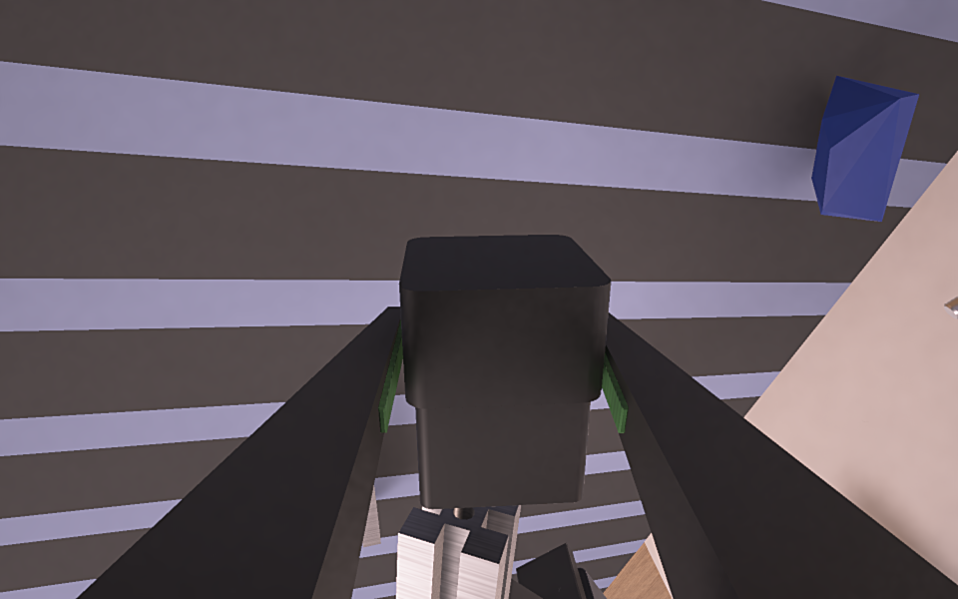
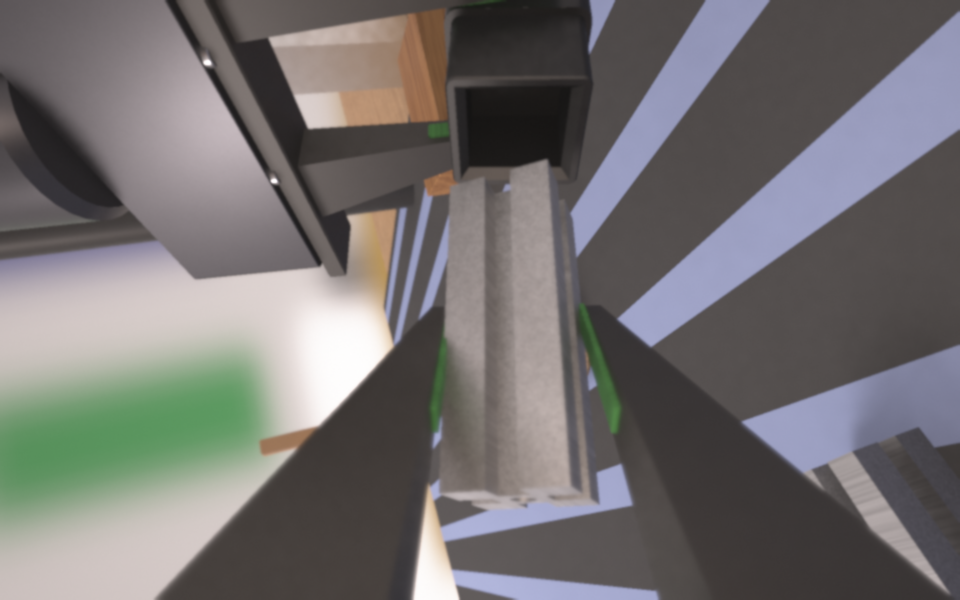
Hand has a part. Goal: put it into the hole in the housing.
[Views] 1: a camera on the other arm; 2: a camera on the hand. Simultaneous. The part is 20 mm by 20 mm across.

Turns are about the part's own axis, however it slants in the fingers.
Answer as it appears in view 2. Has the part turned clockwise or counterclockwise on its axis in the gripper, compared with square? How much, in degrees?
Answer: Counterclockwise, 21°
